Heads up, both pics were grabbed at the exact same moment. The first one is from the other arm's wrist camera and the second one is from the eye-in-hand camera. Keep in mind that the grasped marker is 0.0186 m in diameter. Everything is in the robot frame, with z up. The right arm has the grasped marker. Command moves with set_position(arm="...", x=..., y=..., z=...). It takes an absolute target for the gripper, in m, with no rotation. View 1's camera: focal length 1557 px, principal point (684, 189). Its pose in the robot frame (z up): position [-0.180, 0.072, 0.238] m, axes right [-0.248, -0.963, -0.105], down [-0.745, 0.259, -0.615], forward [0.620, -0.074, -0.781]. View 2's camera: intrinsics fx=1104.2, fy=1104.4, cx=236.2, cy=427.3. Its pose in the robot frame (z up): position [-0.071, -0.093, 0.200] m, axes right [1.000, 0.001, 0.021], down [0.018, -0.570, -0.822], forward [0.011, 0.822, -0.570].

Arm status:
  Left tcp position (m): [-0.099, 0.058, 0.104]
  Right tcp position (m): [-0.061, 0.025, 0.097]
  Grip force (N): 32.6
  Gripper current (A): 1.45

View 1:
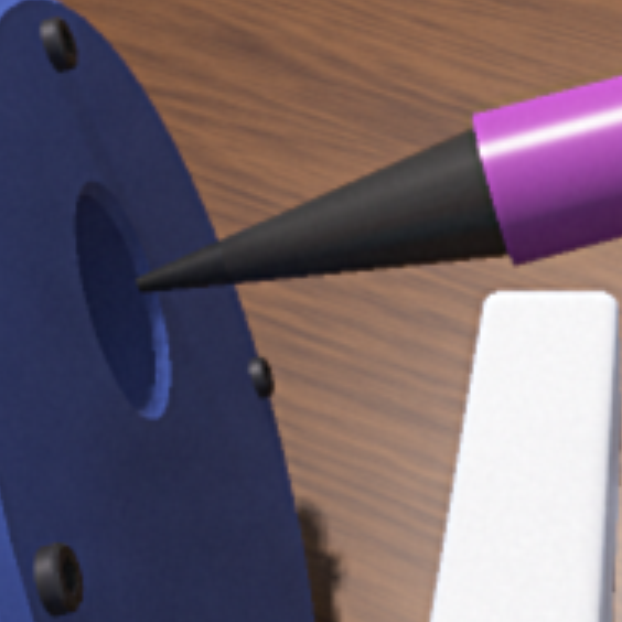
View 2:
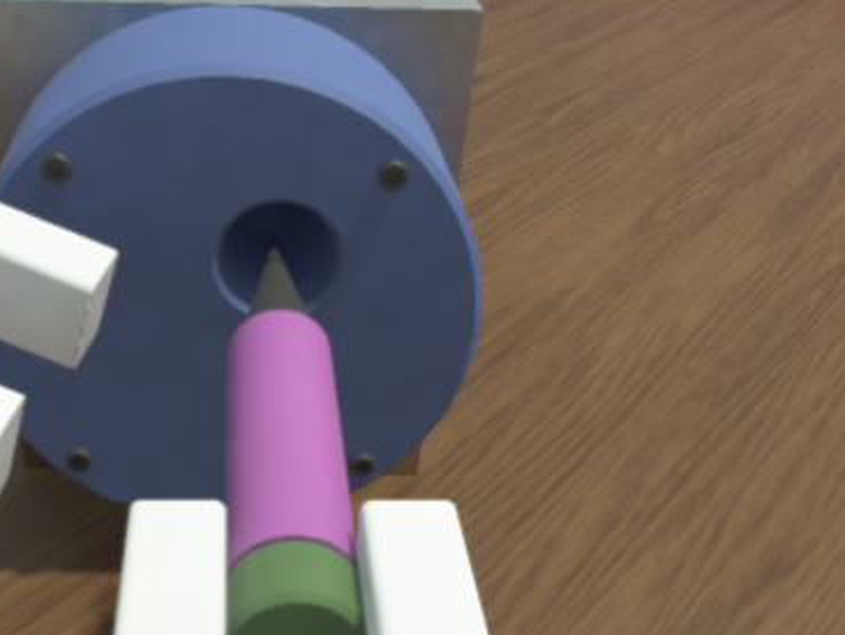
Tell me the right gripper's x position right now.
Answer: -0.061
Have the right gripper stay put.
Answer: set_position(arm="right", x=-0.061, y=0.025, z=0.097)
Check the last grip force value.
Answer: 32.6 N
